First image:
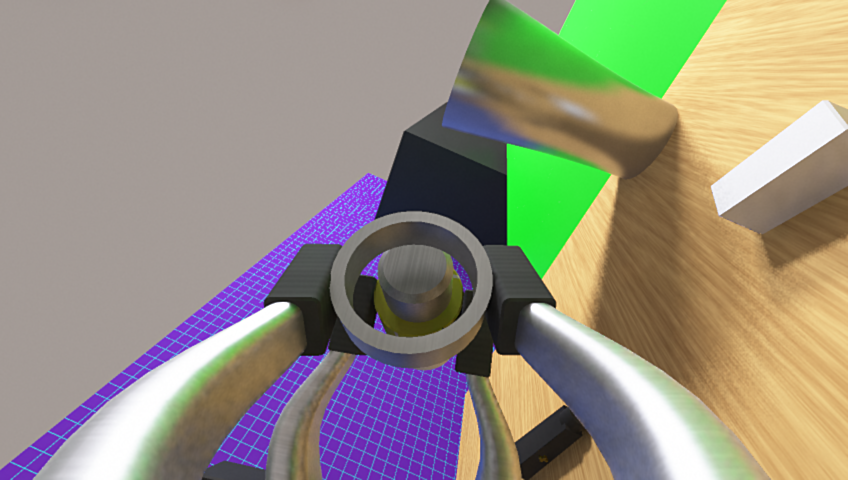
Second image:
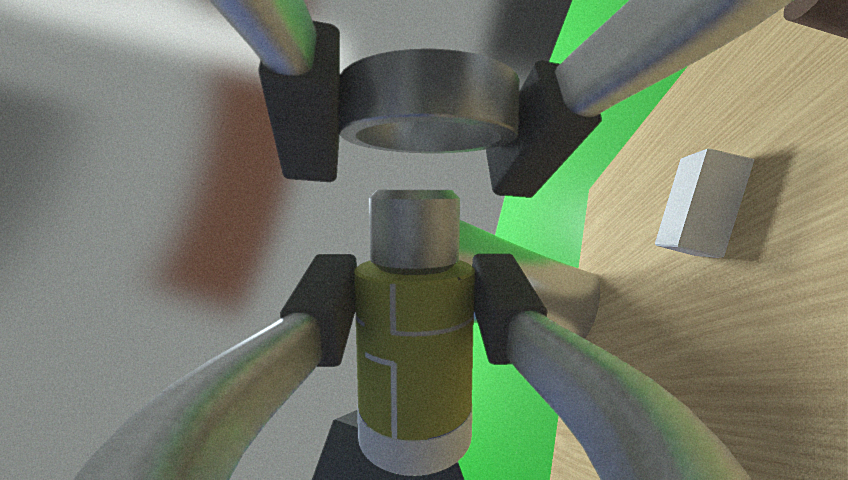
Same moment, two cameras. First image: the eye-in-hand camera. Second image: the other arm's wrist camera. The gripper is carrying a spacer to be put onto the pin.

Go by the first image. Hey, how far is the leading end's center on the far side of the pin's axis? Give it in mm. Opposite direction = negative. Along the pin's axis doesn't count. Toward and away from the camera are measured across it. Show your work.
The first image: leading end at (413, 293), pin at (414, 264)
The second image: leading end at (428, 139), pin at (414, 189)
Let g be the gap along the axis, d the offset away from the first image's camera, and s the offset to the right in the first image
s ≈ -1.6 mm
In the first image it looks -6.9 mm out along the axis: 0.48 g + 0.88 d + 0.01 s = -6.9
In the second image it looks 10.2 mm out along the axis: 1.0 g = 10.2
Solving: g = 10.2 mm, d = -13.4 mm
Answer: -13.4

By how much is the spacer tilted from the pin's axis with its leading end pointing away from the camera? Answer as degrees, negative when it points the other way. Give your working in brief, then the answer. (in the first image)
Leading end at (413, 293)
10 mm back along its center line: (411, 272)
If it were straight, that would be at (409, 275)
The difference has a component of 2.2 px farther from the camera
At about 4.08 px/mm, that's 2.2 / 4.08 = 0.5 mm
Its tail end leans asin(0.5 / 10) = 3° that way, so its leading end points closer to the camera
Answer: -3

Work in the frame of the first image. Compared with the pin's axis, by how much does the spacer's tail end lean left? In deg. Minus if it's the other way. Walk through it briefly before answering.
Leading end at (413, 293)
10 mm back along its center line: (411, 272)
If it were straight, that would be at (409, 275)
The difference has a component of 1.5 px right
At about 4.59 px/mm, that's 1.5 / 4.59 = 0.3 mm
Its tail end leans asin(0.3 / 10) = 2° that way, so its leading end points left
Answer: -2
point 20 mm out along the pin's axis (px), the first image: (409, 224)
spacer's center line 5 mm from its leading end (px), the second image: (428, 114)
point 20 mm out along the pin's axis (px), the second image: (414, 104)
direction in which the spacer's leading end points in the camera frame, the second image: [-0.01, 1.00, 0.08]
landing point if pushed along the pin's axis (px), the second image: (427, 189)
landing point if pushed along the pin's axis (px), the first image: (415, 309)
